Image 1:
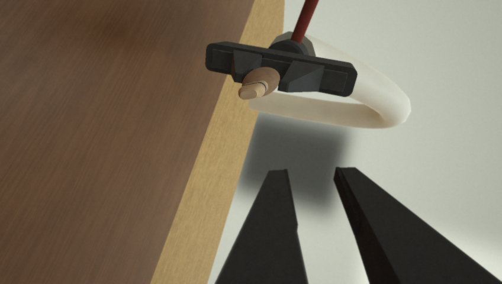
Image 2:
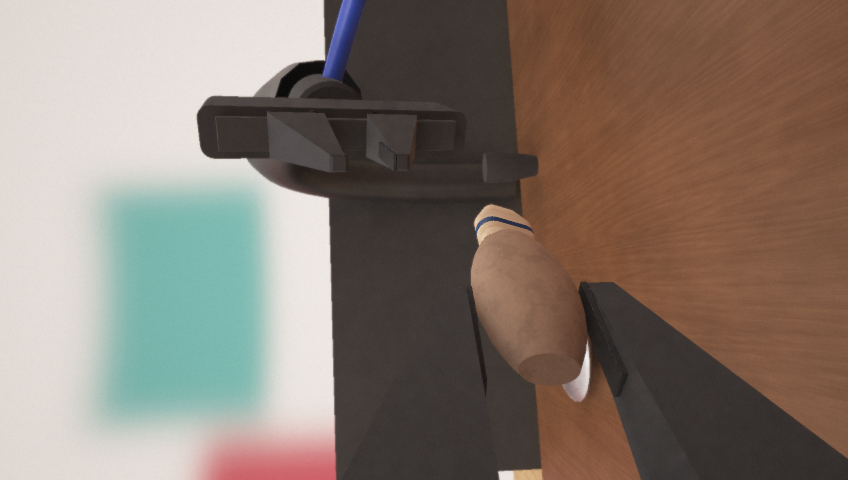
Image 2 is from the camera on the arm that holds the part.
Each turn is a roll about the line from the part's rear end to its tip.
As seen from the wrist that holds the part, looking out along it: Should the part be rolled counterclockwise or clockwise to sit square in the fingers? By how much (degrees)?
21° counterclockwise
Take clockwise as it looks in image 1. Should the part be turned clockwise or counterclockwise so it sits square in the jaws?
clockwise
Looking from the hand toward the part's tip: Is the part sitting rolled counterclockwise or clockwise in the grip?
clockwise
